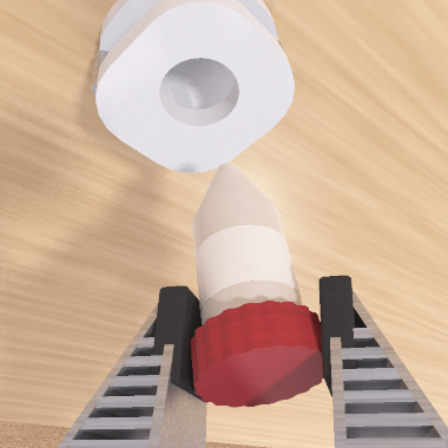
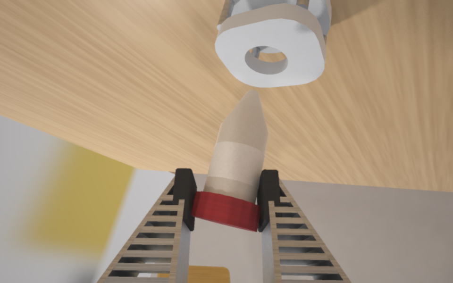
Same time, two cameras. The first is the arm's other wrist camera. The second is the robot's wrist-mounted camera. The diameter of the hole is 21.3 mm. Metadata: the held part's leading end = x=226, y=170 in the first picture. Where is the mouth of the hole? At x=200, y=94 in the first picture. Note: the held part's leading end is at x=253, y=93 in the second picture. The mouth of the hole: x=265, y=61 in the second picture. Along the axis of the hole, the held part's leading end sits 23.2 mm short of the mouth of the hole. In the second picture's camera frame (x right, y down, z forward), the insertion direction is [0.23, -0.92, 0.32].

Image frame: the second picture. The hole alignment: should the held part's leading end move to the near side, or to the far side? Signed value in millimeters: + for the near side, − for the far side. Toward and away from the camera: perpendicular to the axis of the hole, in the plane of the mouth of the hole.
-7.7
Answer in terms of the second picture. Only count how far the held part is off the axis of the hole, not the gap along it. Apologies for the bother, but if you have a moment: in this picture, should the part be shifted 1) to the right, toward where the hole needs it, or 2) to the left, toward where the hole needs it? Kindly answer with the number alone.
1
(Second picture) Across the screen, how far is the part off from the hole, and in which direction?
2.5 mm to the left
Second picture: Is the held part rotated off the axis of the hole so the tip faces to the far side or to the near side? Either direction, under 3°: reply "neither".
neither
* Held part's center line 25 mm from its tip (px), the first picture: x=240, y=248
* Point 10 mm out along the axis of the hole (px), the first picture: x=203, y=116
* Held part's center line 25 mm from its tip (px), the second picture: x=240, y=146
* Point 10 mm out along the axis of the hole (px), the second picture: x=262, y=78
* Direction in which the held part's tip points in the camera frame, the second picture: [0.23, -0.92, 0.32]
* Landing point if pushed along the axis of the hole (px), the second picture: x=263, y=49
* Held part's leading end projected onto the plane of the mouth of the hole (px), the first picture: x=216, y=114
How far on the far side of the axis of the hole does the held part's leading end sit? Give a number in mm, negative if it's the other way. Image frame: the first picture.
7.3
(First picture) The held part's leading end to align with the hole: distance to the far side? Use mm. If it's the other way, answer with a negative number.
-7.3
